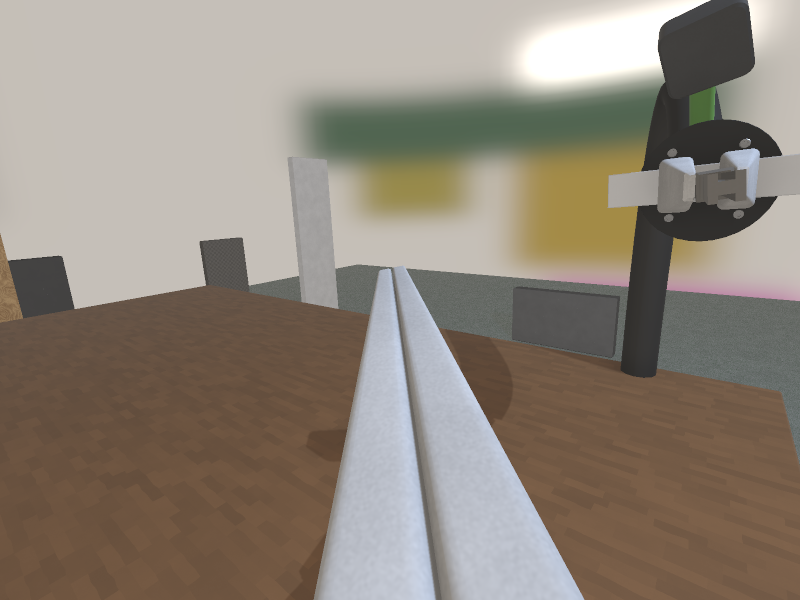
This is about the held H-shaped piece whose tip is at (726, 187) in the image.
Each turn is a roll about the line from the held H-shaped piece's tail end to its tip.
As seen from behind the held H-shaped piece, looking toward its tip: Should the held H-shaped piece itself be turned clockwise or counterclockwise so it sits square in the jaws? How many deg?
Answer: 4° counterclockwise

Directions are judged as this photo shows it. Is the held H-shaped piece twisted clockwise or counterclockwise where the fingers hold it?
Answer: counterclockwise

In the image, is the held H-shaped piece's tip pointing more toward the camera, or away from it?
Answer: toward
